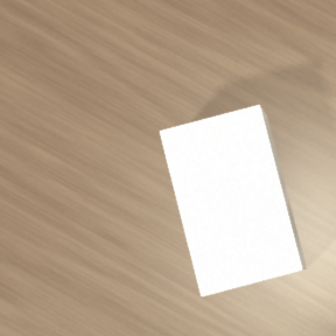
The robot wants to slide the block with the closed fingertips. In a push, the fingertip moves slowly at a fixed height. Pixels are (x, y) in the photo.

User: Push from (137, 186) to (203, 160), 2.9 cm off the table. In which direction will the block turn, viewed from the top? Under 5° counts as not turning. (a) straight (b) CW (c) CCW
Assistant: b
